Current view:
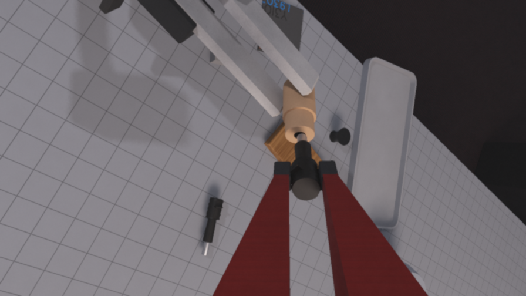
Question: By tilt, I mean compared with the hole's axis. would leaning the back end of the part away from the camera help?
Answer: yes
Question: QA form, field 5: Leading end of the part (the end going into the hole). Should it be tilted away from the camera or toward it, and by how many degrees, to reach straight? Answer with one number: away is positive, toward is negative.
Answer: -27.2°
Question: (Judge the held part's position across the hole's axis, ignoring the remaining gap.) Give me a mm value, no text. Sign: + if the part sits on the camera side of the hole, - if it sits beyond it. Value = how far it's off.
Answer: 1.7
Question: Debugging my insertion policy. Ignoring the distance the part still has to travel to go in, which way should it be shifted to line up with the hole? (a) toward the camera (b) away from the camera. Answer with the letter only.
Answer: b
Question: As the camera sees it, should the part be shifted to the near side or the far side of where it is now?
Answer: the far side
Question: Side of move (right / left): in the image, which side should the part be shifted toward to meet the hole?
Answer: Left
